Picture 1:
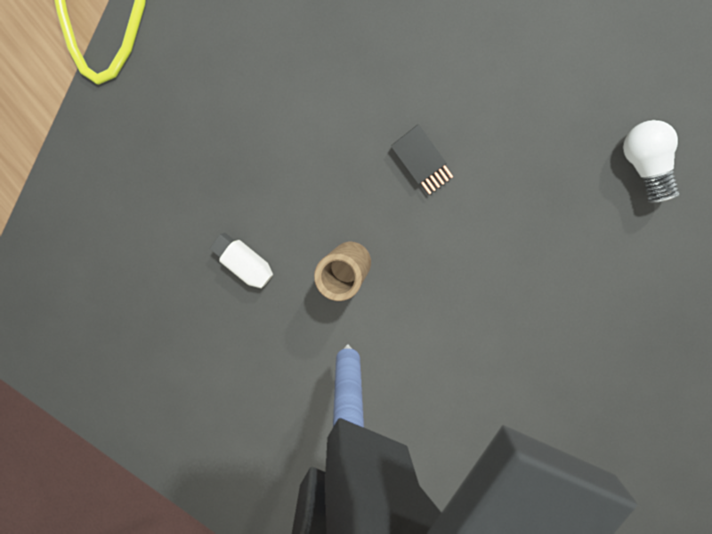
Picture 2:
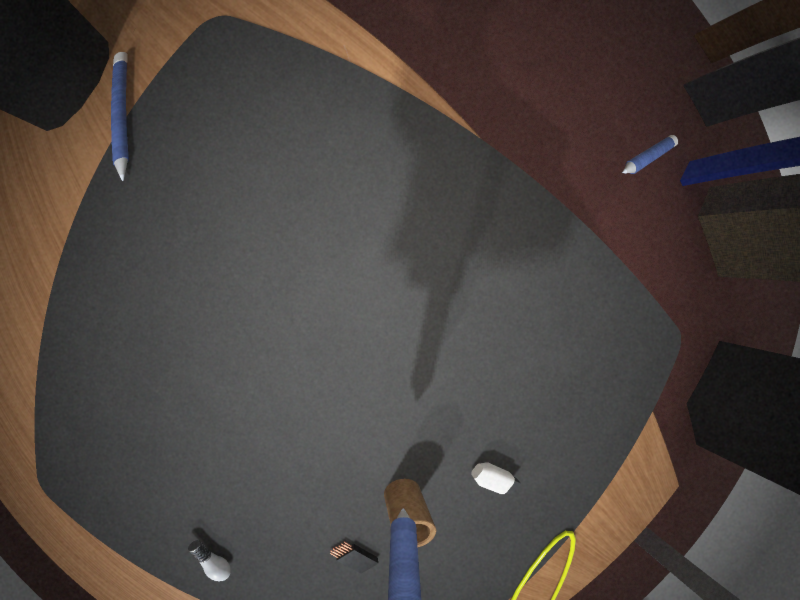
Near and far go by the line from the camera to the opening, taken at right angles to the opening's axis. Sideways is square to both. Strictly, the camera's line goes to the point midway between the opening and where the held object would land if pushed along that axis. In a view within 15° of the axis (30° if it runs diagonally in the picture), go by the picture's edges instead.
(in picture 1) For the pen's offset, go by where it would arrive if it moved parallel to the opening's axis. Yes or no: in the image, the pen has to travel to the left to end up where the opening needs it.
Yes
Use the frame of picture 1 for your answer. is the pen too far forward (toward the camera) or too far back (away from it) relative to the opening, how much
too far back, 21.7 mm
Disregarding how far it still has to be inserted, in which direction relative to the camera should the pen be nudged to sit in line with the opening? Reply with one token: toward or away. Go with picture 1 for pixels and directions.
toward
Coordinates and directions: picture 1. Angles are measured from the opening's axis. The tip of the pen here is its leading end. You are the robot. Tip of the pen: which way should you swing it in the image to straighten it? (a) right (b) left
a
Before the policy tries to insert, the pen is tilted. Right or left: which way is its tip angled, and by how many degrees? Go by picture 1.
Left, 11.1 degrees
